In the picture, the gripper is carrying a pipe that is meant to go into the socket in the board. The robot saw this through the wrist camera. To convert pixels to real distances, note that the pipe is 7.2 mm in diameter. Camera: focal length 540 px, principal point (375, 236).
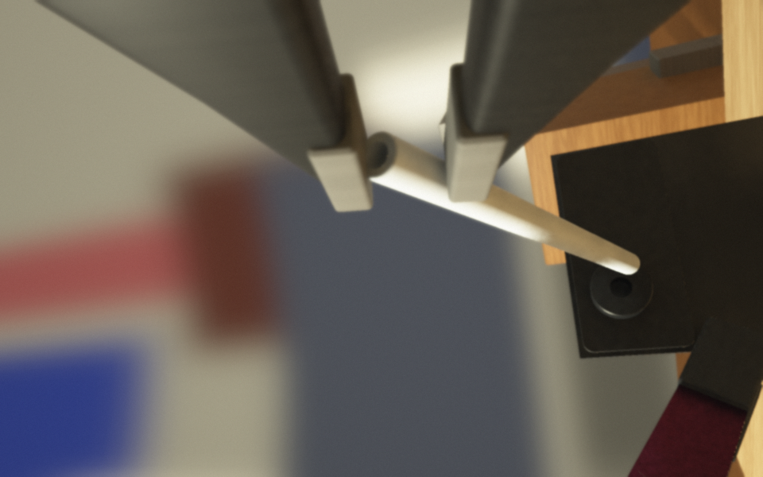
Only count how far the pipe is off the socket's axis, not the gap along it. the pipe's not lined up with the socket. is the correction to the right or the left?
to the left
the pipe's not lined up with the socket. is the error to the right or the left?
to the right
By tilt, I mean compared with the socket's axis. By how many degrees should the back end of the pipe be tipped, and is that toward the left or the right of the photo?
17°, toward the right.
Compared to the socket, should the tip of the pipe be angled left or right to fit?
Left.
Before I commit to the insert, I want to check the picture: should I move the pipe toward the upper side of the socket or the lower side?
Move it toward the lower side in the picture.
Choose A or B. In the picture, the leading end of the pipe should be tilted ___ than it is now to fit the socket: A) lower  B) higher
A
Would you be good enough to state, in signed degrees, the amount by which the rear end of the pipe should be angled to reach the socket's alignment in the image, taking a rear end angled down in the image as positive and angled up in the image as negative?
-2°
